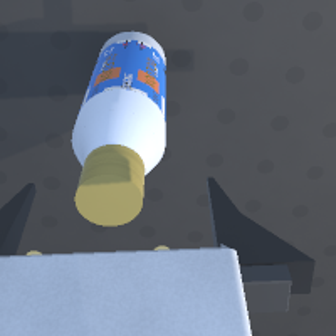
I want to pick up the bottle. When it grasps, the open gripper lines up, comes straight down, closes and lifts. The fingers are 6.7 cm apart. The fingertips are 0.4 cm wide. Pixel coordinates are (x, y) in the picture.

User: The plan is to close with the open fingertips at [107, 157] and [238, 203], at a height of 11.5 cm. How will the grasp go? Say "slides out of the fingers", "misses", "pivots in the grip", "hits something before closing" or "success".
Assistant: hits something before closing
